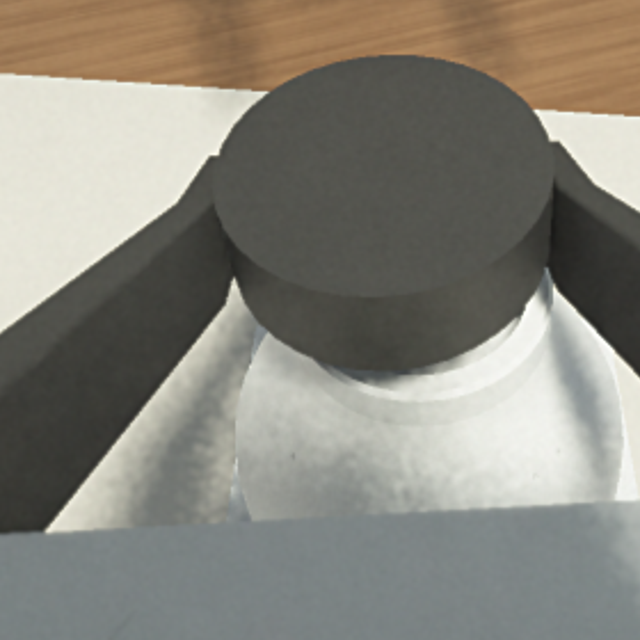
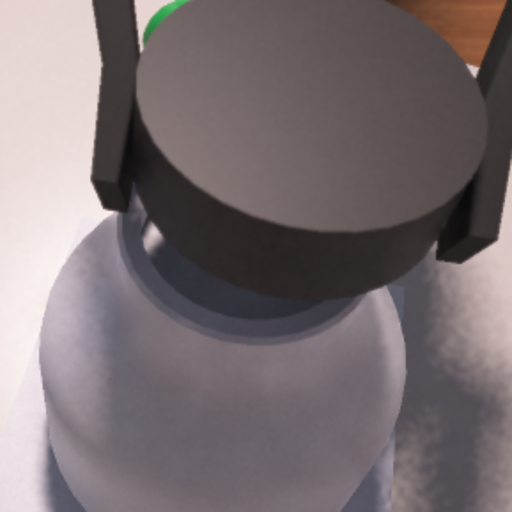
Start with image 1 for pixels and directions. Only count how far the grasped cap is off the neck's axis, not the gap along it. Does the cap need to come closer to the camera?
No.

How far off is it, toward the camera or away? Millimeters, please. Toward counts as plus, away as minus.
+2 mm

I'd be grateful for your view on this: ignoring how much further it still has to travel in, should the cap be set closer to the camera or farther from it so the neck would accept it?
farther

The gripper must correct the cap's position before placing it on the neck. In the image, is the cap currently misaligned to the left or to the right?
To the left

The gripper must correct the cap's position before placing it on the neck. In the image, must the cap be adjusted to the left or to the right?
To the right
